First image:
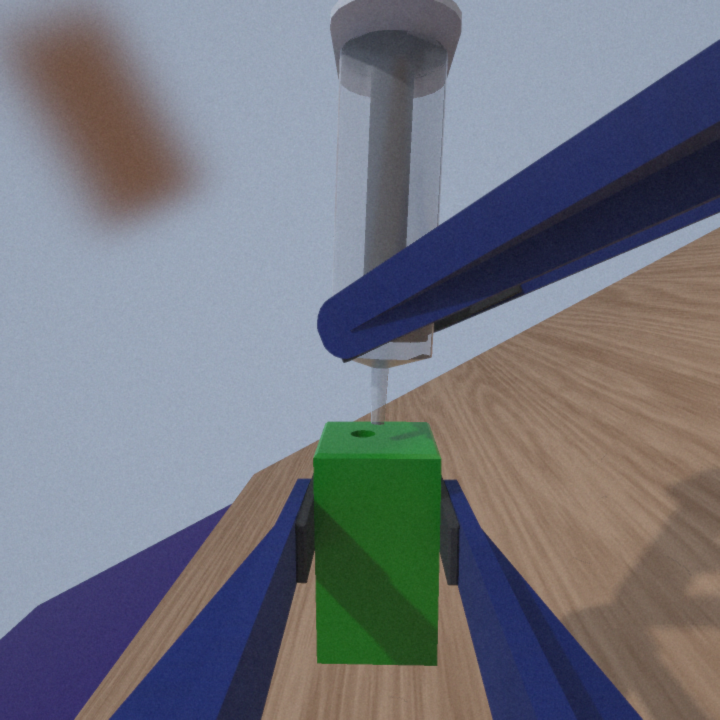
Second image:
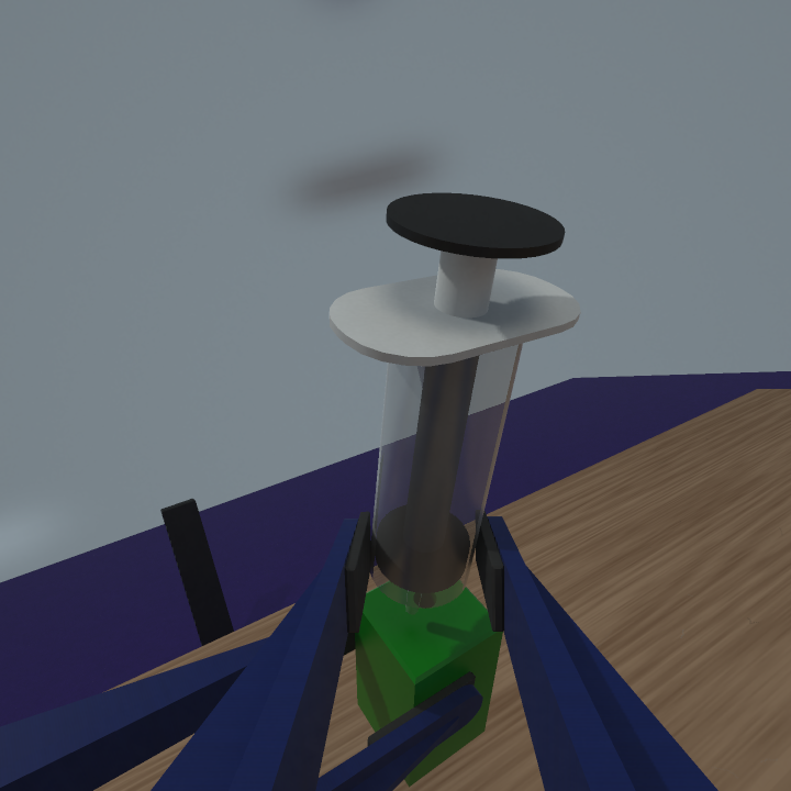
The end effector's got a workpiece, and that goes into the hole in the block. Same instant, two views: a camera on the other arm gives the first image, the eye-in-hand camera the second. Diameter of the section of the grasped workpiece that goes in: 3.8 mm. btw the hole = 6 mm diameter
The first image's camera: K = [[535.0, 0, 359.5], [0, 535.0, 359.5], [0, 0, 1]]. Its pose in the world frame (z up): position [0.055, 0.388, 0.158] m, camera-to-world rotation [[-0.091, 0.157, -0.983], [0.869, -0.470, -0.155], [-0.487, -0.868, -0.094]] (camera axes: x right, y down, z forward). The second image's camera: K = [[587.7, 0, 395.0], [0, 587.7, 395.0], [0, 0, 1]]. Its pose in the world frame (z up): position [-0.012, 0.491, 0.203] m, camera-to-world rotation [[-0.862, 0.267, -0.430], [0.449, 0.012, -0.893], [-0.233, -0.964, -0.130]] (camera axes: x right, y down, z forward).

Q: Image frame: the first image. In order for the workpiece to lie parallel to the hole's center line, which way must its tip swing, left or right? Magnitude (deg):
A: right, 2 deg

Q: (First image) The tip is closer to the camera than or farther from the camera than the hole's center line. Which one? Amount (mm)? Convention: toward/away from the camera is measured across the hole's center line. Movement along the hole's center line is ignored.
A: closer, 7 mm

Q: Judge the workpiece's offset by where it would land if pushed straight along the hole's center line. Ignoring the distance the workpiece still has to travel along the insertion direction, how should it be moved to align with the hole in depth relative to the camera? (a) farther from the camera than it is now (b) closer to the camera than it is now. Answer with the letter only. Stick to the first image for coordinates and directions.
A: a

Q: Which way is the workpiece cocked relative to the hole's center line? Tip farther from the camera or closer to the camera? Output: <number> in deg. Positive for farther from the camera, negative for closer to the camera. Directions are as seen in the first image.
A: -3

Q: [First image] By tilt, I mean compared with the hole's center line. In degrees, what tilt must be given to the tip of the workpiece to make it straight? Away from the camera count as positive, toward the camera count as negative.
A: +3°

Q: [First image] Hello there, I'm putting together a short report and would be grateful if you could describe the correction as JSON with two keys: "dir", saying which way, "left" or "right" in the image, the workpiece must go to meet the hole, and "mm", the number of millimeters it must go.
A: {"dir": "left", "mm": 3}

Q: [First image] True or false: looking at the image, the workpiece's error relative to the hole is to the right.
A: True
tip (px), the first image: x=377, y=423
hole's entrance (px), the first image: x=363, y=433
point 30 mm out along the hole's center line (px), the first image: x=362, y=309
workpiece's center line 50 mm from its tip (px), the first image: x=387, y=198
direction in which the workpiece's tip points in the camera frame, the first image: [-0.04, 0.99, 0.10]
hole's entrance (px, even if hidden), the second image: x=425, y=598
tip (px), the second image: x=411, y=609
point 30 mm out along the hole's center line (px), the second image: x=430, y=514
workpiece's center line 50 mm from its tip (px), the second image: x=437, y=449
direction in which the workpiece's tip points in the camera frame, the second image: [-0.09, 0.83, 0.55]
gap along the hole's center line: 5 mm
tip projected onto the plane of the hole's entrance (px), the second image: x=411, y=621
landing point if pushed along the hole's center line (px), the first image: x=377, y=442
